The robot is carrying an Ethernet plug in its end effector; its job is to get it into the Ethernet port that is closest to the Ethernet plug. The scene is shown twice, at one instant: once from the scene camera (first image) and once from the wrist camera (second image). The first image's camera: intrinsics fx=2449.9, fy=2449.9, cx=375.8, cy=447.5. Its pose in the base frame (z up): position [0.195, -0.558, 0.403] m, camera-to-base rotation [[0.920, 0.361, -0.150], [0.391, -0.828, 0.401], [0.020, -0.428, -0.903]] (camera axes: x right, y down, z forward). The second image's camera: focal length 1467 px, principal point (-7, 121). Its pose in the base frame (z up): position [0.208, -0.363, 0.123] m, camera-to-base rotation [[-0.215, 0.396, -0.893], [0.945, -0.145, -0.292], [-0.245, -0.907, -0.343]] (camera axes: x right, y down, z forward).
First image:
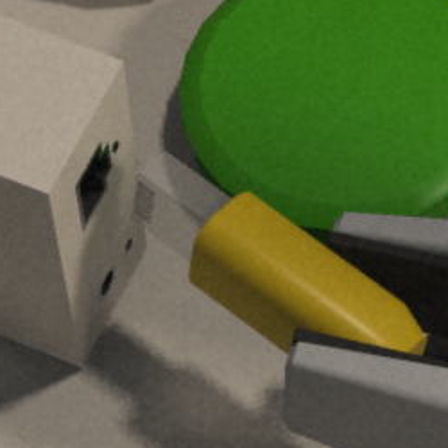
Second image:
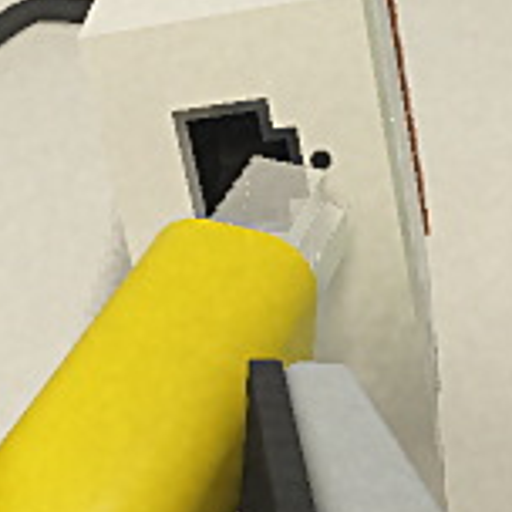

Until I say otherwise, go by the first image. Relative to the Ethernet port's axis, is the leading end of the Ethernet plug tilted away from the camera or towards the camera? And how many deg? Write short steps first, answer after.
If it were straight, the Ethernet plug would be seen about 74° from end-on
It's seen about 68° from end-on
Its back end leans 74 - 68 = 6° towards the camera, so its leading end points away from the camera
Answer: Away, 6°
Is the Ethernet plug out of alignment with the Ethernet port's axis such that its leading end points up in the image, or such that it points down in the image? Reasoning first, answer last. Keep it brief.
Leading end at (146, 184)
30 mm back along its center line: (289, 288)
If it were straight, that would be at (316, 248)
The difference has a component of 46.6 px down in the image
At about 6.28 px/mm, that's 46.6 / 6.28 = 7.4 mm
Its back end leans asin(7.4 / 30) = 14° that way, so its leading end points up in the image
Answer: Up
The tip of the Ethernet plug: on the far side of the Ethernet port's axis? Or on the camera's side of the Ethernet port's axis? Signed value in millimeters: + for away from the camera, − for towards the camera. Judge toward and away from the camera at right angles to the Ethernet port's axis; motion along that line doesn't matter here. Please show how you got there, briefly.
The first image: leading end at (146, 184), Ethernet port at (91, 187)
The second image: leading end at (287, 216), Ethernet port at (232, 170)
Let g be the gap along the axis, d the offset away from the first image's camera, and s the offset downward in the first image
s ≈ -3.7 mm
In the first image it looks 8.2 mm out along the axis: 0.96 g + 0.29 d = 8.2
In the second image it looks 5.6 mm across the axis (right is positive): 0.73 d - 0.69 s = 5.6
Solving: g = 7.3 mm, d = 4.2 mm
Answer: 4.2
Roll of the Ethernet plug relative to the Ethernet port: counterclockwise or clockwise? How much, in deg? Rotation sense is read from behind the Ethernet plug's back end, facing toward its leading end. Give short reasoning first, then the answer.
Across its leading end, its midline runs from (129, 198) to (164, 170)
Matched to the Ethernet port, that would run from (129, 202) to (164, 166)
So it's rolled about 14° clockwise
Answer: Clockwise, 14°
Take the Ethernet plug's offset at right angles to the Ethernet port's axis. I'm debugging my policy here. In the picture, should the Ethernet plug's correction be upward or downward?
Downward
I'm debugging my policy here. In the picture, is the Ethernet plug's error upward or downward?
Upward
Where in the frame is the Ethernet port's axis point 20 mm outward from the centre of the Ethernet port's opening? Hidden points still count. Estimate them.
(204, 230)
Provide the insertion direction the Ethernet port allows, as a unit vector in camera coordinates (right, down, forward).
[-0.92, -0.36, 0.15]
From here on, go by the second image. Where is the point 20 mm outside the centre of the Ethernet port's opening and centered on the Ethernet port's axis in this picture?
(216, 271)
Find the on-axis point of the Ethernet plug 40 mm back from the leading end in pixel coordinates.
(116, 490)
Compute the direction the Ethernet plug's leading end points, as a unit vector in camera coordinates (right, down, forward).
[0.46, -0.43, 0.77]
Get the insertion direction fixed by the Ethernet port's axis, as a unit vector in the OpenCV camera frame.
[0.22, -0.40, 0.89]
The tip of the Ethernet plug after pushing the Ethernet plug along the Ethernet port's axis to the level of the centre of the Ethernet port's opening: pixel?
(290, 182)
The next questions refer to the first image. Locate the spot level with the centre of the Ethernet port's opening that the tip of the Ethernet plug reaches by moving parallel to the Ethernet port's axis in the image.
(106, 168)
